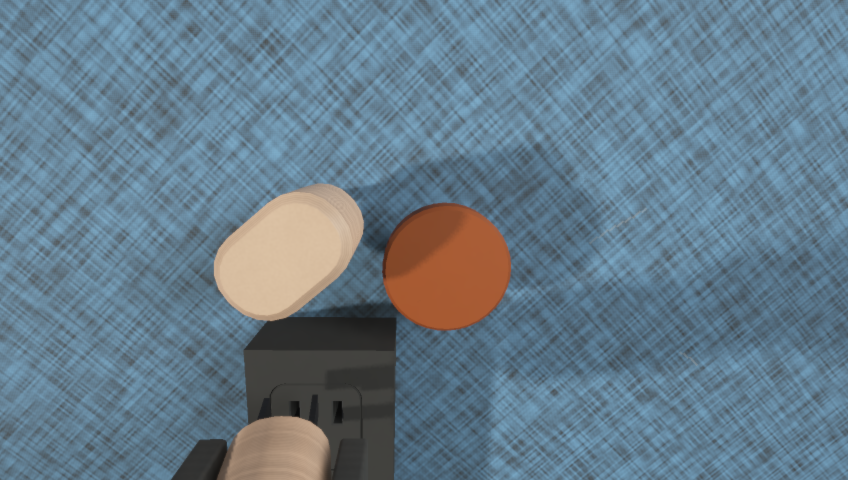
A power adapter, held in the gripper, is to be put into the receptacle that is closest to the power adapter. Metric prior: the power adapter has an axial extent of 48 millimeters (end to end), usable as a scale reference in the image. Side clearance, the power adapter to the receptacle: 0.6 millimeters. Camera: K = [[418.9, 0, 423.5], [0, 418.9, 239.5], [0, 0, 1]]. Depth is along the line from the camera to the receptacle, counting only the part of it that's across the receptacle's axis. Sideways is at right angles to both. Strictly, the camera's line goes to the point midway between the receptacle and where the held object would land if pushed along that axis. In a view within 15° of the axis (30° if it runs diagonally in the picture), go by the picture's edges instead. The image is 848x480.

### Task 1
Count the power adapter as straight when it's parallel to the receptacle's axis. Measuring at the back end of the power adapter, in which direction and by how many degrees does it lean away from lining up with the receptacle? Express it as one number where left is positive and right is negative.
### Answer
-8°
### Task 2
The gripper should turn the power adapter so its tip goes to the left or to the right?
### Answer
So the tip goes to the right.
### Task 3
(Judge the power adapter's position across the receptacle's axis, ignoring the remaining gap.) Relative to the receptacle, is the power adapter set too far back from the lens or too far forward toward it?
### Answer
Too far forward toward the lens, 6.8 mm.
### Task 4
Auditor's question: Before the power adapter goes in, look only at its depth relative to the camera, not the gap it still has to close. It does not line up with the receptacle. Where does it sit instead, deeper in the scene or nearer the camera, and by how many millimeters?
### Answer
Nearer the camera, 6.8 mm
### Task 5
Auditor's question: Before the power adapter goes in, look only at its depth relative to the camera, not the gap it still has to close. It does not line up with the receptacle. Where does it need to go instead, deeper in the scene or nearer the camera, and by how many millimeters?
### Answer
Deeper in the scene, 6.8 mm
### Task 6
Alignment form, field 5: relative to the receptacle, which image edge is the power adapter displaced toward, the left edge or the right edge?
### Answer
Left edge
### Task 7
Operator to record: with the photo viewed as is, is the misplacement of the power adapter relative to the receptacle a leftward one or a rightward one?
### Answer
Leftward
